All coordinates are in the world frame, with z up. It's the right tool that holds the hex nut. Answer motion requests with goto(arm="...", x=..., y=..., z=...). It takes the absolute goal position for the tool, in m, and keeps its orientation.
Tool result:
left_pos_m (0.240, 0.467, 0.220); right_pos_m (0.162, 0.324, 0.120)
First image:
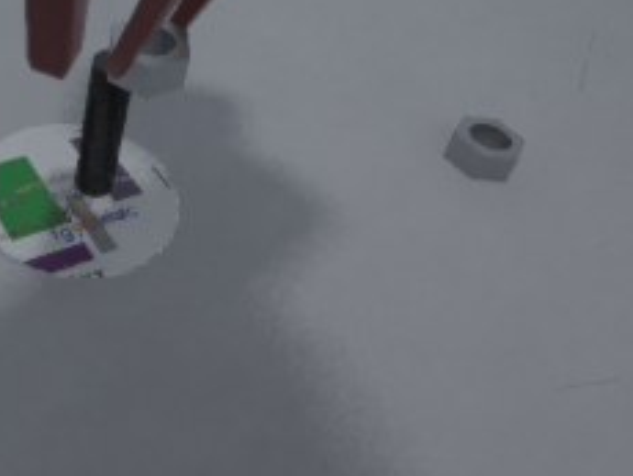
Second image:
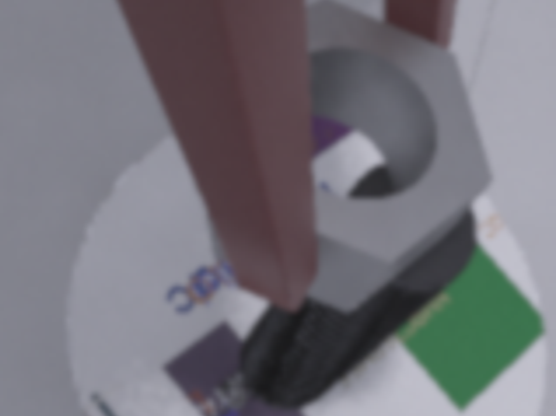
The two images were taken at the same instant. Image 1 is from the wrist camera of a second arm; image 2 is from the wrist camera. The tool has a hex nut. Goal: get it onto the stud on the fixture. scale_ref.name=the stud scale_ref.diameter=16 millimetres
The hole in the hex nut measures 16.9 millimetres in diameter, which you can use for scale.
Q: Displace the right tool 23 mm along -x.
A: goto(arm="right", x=0.139, y=0.324, z=0.120)
